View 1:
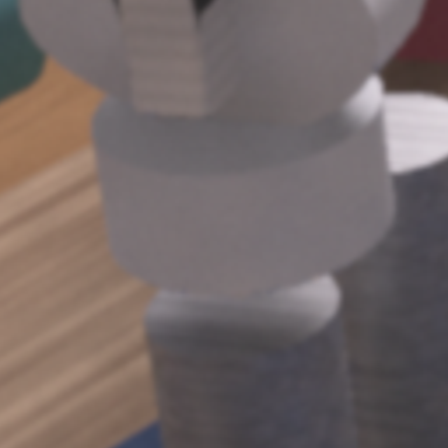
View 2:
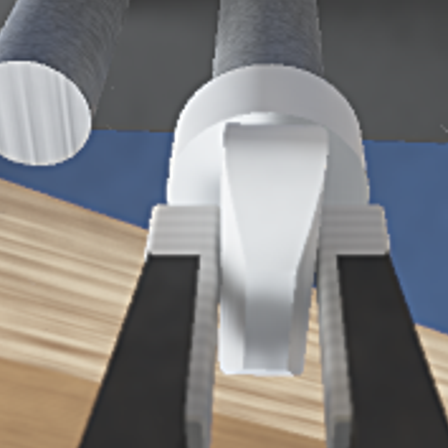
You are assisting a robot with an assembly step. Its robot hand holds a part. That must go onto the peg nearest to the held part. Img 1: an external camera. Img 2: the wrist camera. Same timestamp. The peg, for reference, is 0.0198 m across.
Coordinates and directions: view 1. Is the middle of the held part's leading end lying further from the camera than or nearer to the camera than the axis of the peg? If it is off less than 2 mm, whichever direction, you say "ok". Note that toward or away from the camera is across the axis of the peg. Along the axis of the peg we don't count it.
ok
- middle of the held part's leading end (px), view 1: [252, 224]
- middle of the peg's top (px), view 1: [241, 306]
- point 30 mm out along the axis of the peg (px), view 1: [204, 40]
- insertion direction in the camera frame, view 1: [0.06, 0.91, 0.41]
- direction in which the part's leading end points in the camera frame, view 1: [0.06, 0.91, 0.41]
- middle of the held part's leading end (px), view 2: [268, 146]
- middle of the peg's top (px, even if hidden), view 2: [268, 124]
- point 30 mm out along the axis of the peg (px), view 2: [268, 245]
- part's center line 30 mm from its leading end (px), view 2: [268, 282]
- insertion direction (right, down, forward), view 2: [0.00, -0.62, 0.79]
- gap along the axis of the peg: 9.8 mm
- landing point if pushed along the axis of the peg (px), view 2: [268, 112]
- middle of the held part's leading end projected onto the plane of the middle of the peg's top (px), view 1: [264, 308]
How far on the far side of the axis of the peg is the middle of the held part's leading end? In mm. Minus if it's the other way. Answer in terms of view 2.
-2.4
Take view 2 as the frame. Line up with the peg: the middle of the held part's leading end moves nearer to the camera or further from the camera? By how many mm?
further, 2.4 mm
